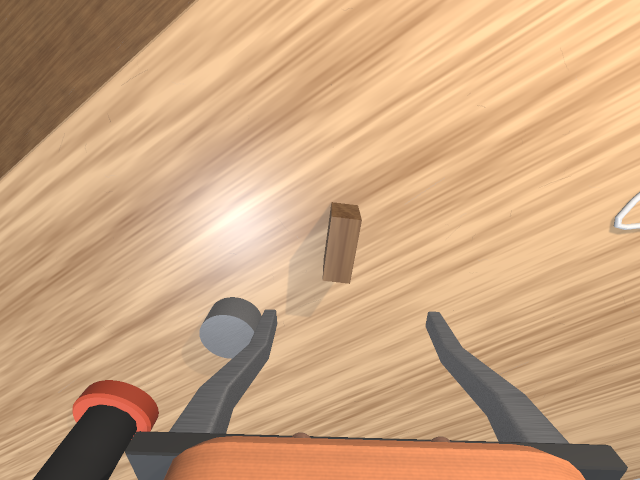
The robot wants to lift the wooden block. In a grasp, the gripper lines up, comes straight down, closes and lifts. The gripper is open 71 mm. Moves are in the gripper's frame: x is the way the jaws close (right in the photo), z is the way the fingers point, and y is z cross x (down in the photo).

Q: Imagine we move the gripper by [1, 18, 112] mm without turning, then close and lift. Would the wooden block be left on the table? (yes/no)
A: no

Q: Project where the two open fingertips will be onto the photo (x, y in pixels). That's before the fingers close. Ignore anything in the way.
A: [302, 246] and [386, 247]

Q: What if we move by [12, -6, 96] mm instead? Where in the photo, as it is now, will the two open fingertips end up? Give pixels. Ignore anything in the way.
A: [312, 227] and [406, 228]

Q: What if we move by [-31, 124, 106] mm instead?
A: [272, 345] and [344, 346]

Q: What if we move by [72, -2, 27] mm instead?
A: [414, 284] and [546, 285]

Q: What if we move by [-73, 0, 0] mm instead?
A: [129, 315] and [273, 317]
